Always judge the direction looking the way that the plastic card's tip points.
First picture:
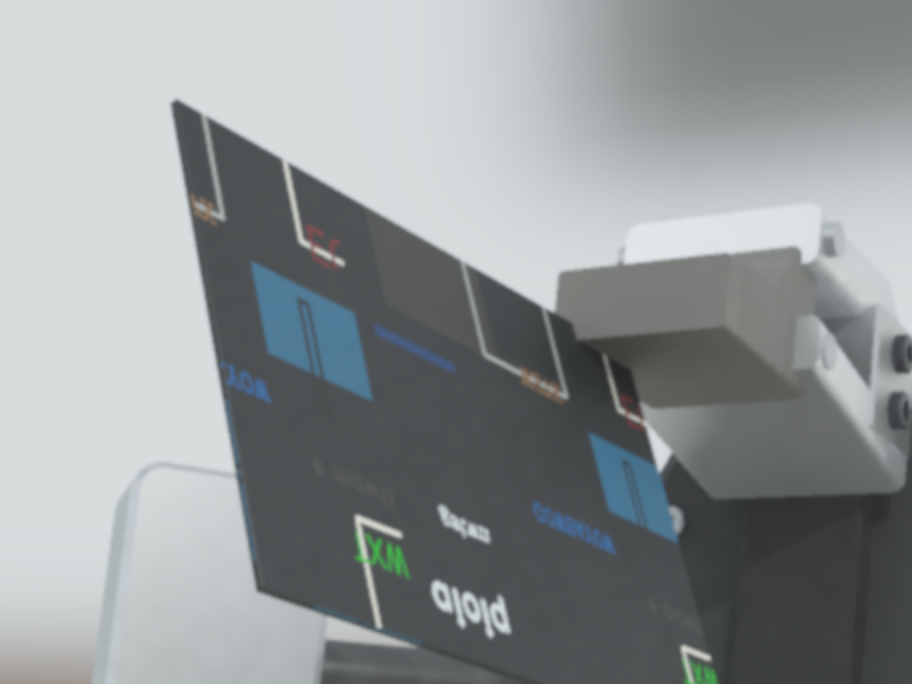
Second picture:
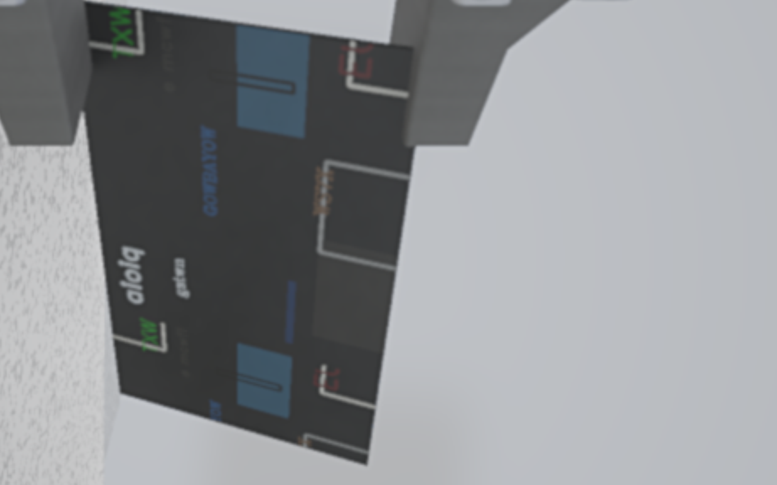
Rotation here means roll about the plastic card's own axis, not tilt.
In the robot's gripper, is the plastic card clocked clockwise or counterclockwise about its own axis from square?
Clockwise
